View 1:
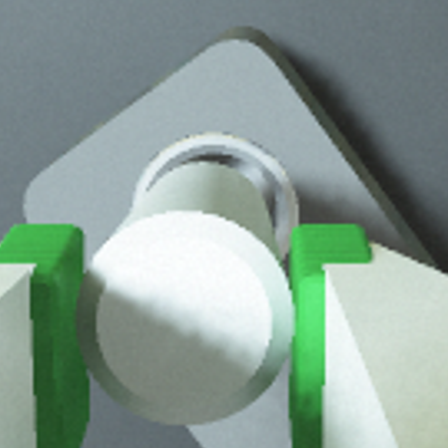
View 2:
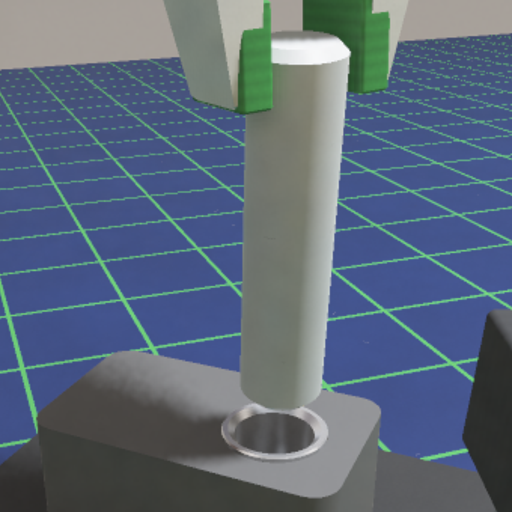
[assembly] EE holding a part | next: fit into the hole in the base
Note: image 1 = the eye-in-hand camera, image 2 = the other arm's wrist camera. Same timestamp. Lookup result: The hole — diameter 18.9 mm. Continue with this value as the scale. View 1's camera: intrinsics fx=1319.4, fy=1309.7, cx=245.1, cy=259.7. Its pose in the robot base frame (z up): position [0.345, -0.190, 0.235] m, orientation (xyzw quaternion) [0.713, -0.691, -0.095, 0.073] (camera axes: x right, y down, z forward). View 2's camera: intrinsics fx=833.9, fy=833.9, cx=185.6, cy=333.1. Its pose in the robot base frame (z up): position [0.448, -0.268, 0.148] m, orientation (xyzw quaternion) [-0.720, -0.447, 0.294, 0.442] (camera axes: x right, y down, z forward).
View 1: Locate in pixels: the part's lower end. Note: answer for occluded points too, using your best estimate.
[204, 226]

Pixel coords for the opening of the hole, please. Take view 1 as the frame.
[214, 217]

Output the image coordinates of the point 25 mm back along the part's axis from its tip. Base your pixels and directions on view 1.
[200, 247]

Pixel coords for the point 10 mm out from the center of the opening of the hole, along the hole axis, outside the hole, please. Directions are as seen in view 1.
[210, 231]

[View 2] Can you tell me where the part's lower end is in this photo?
[280, 391]

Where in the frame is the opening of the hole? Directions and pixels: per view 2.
[274, 427]

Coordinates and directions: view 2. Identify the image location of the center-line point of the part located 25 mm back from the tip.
[285, 297]

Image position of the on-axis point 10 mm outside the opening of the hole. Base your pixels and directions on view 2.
[275, 390]

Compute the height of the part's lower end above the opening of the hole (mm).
10.0 mm

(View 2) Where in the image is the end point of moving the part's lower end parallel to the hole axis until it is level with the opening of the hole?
[279, 428]

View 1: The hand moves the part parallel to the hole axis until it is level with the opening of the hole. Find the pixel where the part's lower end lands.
[209, 212]

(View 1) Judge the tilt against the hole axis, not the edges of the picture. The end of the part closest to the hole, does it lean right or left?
It leans left.

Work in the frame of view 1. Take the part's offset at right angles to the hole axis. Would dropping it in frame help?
Yes

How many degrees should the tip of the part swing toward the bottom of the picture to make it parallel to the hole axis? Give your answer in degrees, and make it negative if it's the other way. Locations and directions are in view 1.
-6.2

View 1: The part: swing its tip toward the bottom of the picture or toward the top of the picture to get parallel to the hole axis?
up

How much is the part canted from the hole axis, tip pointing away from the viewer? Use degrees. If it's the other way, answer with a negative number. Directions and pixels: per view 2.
+6.5

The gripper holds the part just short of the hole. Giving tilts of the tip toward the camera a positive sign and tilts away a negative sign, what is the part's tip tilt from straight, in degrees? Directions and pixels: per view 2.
-6.5°

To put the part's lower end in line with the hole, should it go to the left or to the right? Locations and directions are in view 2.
left

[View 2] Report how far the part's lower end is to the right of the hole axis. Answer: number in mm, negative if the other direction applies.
+1.1
